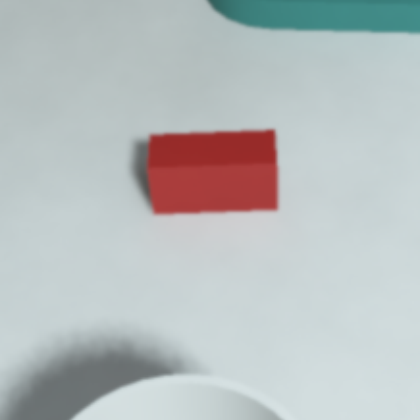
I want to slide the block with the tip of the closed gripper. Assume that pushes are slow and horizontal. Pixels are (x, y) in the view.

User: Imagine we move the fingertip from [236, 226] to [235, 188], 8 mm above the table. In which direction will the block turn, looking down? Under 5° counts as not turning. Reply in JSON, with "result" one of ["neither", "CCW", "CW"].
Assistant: {"result": "CCW"}

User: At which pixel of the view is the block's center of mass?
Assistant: [214, 172]
